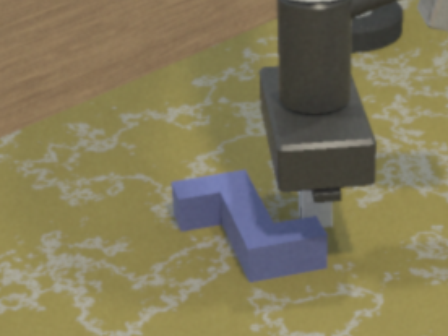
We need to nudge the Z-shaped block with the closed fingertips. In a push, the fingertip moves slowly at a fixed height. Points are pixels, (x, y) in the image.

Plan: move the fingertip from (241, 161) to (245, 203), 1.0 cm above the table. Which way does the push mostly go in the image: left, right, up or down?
down

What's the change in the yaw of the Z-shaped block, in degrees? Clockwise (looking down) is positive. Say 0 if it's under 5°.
0
